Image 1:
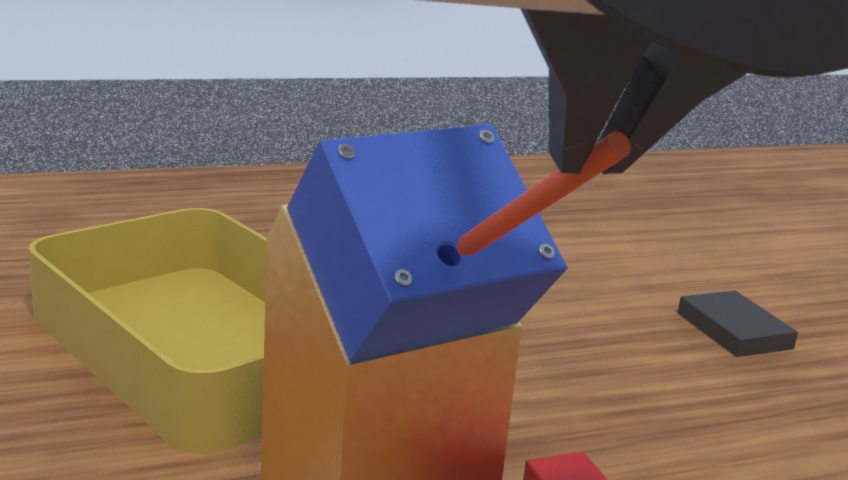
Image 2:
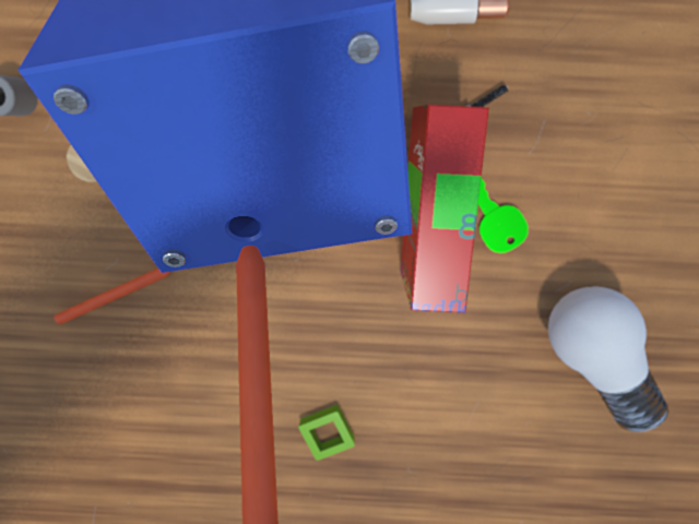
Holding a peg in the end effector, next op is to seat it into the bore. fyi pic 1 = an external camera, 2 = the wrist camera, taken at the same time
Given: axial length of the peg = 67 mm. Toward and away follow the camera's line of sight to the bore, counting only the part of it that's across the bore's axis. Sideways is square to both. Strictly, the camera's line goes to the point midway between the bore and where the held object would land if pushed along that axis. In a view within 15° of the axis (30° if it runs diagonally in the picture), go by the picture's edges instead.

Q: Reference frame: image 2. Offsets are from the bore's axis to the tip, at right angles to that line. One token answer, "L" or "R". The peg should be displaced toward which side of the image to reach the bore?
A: L
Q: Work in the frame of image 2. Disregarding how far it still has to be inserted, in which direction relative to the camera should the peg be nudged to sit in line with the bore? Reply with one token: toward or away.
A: toward
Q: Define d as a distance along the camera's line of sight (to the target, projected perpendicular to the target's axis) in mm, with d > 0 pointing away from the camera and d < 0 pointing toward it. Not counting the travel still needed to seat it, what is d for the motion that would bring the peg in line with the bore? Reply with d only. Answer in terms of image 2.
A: -1
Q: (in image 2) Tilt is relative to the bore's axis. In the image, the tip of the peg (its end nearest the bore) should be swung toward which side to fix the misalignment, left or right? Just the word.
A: right
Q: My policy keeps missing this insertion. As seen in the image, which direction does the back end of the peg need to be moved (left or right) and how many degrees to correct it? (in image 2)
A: Left, 5 degrees
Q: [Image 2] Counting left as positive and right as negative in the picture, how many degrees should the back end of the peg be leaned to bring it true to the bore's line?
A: 5°
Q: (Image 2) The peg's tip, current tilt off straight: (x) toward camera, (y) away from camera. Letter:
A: x
